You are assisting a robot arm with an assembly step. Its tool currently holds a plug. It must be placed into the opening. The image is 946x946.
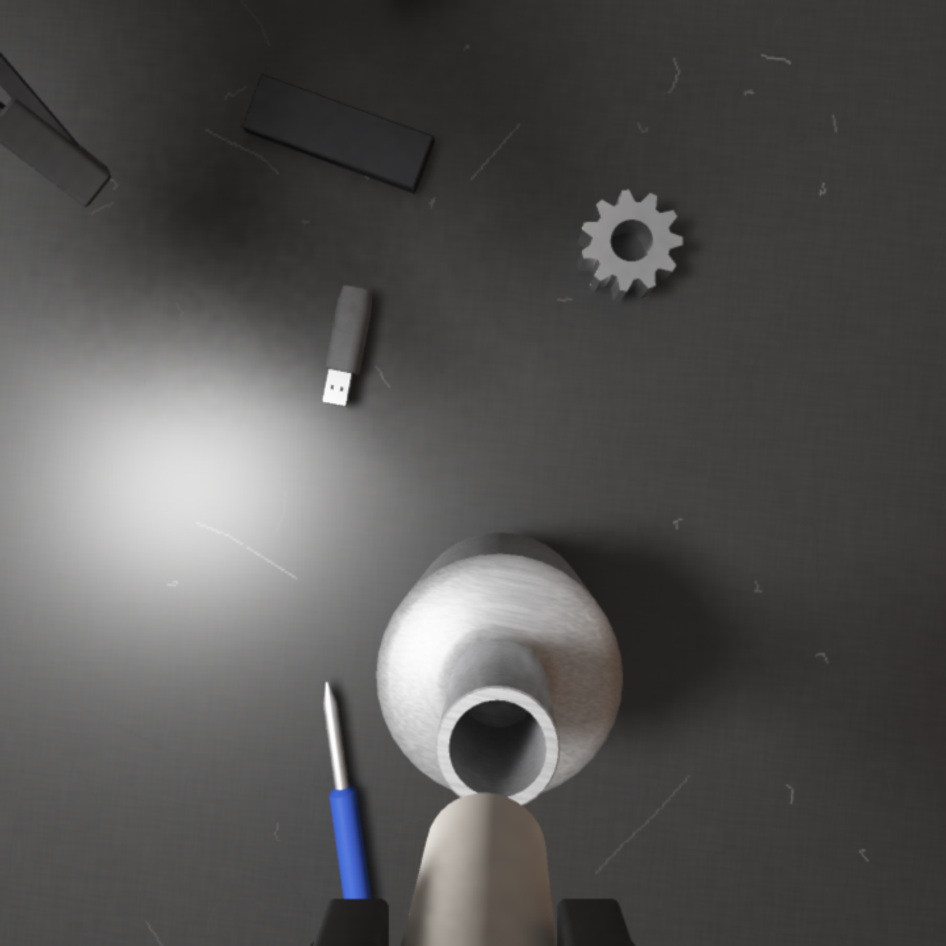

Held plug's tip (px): (485, 850)
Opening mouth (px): (497, 748)
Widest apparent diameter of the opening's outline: 98 px
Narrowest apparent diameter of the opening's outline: 96 px
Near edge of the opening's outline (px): (499, 699)
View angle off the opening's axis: 18°
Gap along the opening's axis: 42.6 mm
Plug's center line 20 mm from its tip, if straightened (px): (482, 925)
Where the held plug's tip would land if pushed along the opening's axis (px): (490, 752)
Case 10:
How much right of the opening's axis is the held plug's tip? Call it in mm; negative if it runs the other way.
-1.4
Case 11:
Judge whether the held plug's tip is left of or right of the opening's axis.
Left
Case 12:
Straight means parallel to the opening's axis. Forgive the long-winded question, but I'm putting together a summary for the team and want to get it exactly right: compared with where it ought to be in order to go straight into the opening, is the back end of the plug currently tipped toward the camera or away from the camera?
Away
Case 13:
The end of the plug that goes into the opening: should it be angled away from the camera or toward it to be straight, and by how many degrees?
Away from the camera, 5°
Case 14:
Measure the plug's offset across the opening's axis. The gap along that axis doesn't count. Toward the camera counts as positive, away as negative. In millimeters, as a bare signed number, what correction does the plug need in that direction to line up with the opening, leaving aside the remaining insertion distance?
0.7
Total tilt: 5°
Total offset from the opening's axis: 1.5 mm
